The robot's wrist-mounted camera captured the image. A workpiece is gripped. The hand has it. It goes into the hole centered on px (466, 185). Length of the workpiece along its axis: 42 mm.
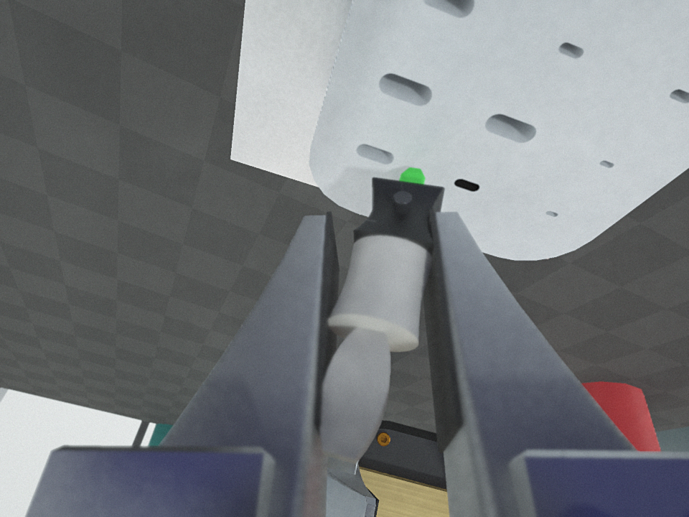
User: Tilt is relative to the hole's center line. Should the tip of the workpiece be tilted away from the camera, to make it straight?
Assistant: No

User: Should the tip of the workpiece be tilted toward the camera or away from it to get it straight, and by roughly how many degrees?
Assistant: Toward the camera, 2°

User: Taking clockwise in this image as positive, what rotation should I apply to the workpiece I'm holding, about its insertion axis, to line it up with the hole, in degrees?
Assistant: +21°

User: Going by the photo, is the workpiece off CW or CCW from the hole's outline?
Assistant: It's off 21° CCW.

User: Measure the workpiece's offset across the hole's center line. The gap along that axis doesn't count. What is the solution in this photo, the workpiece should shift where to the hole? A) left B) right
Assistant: B

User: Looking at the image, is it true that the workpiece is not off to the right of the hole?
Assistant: Yes

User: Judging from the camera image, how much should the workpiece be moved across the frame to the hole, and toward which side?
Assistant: 7.8 mm toward the right

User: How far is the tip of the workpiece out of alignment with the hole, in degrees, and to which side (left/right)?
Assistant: 8 degrees, right

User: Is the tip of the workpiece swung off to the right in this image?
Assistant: Yes.

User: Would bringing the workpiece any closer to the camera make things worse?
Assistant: Yes

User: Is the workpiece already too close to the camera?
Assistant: Yes
